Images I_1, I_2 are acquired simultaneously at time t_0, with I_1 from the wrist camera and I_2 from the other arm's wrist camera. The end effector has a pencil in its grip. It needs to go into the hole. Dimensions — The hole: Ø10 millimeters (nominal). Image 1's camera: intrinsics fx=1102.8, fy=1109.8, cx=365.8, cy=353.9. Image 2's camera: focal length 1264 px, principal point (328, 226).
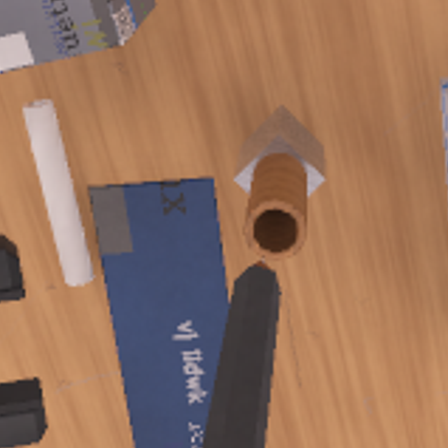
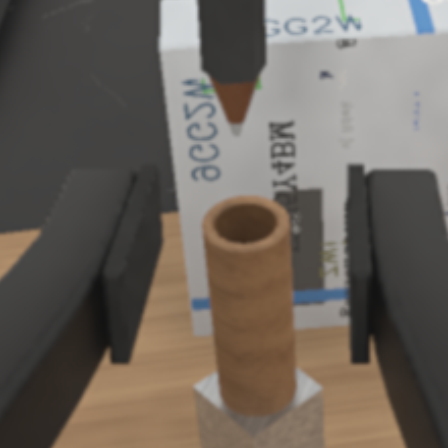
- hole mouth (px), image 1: (275, 231)
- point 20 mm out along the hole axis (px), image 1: (272, 264)
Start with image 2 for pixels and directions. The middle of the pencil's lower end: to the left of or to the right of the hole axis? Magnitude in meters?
0.000 m
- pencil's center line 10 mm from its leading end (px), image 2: (234, 79)
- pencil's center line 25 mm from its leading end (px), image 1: (253, 314)
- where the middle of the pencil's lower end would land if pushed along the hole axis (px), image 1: (265, 231)
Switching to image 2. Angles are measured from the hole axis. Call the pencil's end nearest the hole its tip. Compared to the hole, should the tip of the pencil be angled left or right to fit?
Right.
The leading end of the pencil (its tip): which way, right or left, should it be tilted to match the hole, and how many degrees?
Right, 2°
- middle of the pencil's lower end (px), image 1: (261, 261)
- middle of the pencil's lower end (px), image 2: (236, 134)
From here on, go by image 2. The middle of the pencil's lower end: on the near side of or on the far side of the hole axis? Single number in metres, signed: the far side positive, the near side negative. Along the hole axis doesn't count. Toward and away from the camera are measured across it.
-0.002
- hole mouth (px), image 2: (245, 221)
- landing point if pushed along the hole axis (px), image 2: (244, 230)
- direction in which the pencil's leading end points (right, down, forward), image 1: [-0.02, -0.46, 0.89]
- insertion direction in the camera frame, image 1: [-0.05, -0.43, 0.90]
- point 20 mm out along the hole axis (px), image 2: (237, 118)
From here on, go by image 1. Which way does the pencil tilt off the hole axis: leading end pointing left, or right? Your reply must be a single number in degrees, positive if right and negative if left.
1
